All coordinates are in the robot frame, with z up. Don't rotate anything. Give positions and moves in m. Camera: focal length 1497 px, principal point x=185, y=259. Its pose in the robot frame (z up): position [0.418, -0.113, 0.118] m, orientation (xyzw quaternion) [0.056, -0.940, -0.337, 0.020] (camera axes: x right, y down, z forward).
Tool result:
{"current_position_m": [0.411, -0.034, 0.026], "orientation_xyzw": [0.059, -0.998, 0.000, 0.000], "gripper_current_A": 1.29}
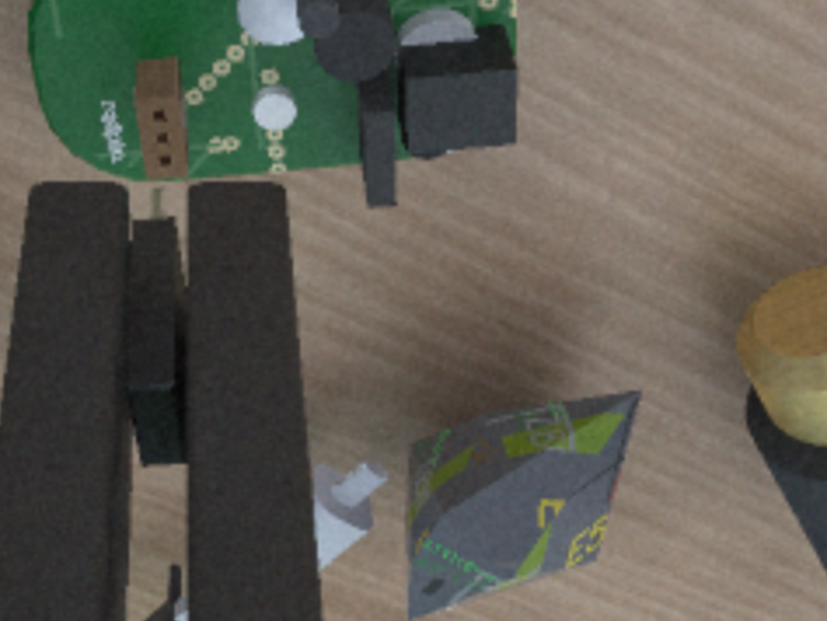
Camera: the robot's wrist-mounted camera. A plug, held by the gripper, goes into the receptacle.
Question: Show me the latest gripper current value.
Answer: 1.29 A
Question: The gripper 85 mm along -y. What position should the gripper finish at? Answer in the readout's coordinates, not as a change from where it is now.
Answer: [0.411, -0.119, 0.026]
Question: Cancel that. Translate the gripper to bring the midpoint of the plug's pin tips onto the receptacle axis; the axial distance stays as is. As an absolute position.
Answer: [0.411, -0.034, 0.026]
